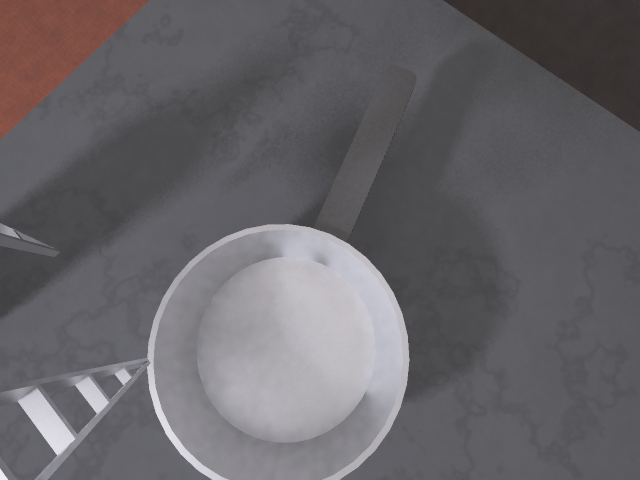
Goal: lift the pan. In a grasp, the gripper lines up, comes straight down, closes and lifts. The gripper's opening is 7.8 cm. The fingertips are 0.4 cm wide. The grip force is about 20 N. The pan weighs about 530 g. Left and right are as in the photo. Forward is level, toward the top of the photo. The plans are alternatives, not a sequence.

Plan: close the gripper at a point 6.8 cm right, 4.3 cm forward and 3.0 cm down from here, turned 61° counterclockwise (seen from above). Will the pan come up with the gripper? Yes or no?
No

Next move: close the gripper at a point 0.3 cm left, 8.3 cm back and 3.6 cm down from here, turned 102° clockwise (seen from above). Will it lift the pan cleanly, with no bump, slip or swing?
No
